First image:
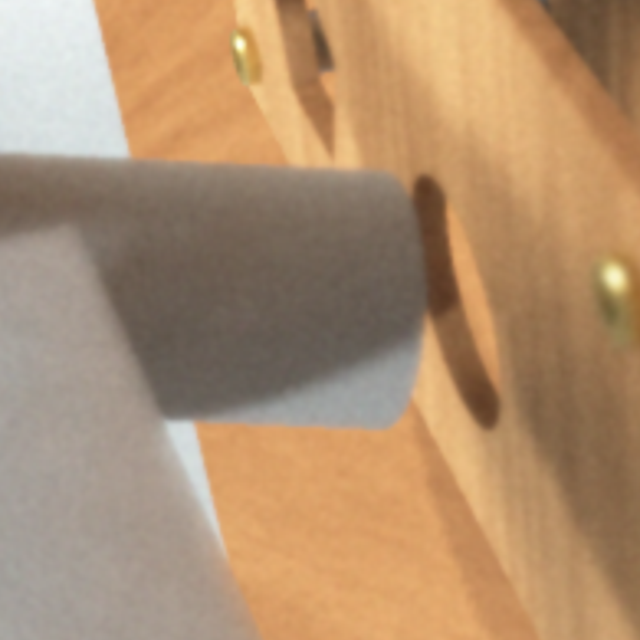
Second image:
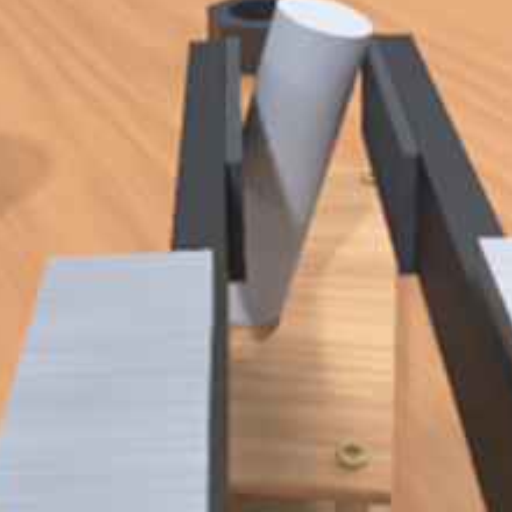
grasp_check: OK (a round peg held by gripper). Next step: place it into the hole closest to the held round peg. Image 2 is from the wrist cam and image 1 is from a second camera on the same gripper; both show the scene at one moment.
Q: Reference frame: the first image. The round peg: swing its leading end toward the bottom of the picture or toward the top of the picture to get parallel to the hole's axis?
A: Up
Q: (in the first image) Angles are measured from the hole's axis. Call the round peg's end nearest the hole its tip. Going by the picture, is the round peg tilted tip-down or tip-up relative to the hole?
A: tip-down
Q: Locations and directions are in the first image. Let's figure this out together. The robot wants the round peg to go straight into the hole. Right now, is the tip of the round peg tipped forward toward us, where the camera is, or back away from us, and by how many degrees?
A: Back away from us, 8 degrees.
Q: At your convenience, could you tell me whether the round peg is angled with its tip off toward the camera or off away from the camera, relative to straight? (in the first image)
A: Away
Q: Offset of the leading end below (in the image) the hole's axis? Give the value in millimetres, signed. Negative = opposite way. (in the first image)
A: -1.0
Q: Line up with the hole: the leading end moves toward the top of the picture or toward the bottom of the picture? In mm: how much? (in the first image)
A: 1.0 mm down
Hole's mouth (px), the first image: (454, 301)
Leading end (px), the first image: (381, 299)
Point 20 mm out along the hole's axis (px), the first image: (126, 371)
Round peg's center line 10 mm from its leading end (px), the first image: (216, 291)
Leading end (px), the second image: (241, 294)
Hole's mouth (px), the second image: (235, 316)
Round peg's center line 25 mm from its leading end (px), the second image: (279, 167)
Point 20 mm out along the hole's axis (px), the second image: (232, 214)
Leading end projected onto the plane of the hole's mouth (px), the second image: (241, 315)
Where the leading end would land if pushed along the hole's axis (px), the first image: (451, 284)
